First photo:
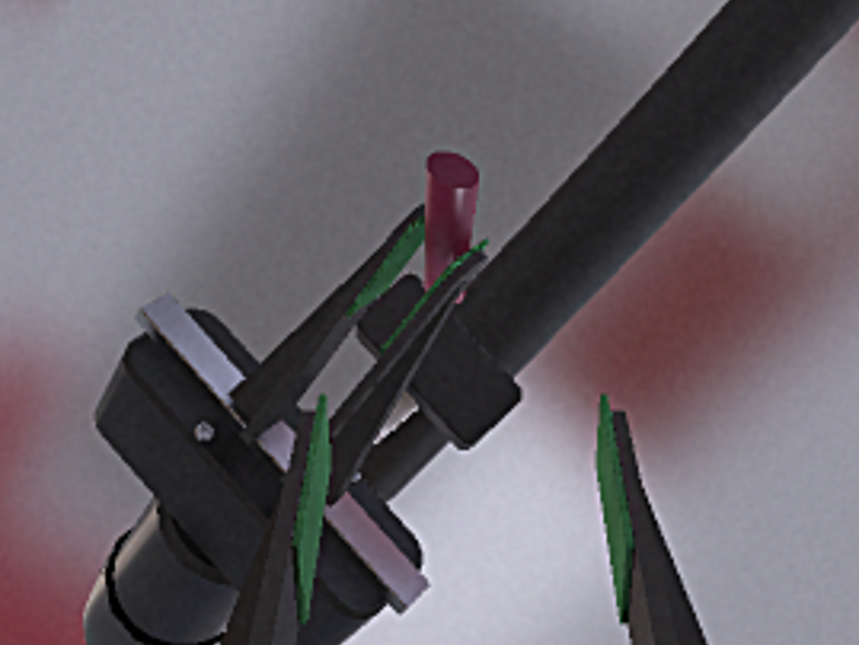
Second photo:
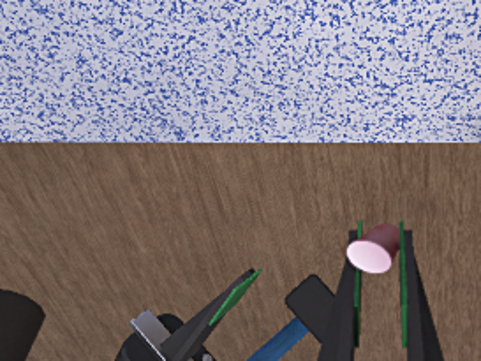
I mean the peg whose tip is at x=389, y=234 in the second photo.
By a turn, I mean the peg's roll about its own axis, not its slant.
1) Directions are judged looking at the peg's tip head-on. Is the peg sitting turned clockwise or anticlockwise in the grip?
Anticlockwise
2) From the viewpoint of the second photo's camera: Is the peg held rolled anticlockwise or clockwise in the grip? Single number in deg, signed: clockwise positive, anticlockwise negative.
22.0
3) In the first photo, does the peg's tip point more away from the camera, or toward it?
Toward
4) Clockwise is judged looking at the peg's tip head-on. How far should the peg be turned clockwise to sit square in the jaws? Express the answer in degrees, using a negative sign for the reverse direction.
22.0
